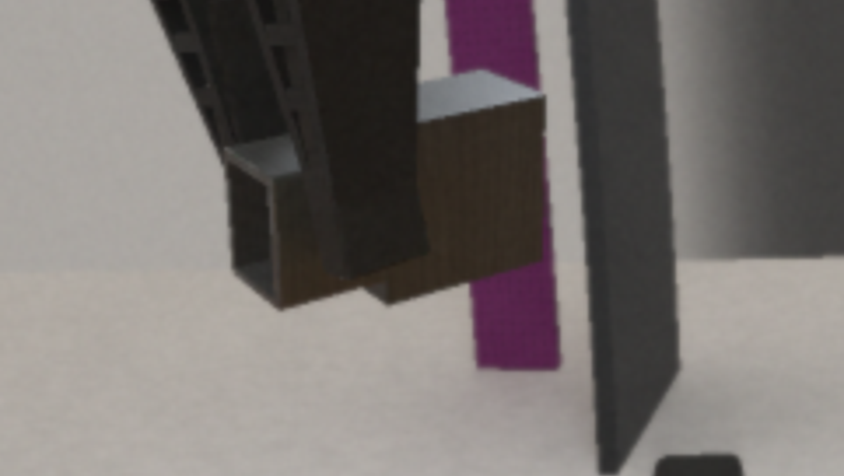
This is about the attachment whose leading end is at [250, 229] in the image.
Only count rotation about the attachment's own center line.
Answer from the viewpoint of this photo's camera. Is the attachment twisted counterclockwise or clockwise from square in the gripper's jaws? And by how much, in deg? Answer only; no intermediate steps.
14 degrees clockwise
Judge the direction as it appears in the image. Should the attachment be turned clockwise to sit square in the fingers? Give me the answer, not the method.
no
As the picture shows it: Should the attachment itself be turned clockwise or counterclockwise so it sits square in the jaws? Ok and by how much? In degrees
14 degrees counterclockwise
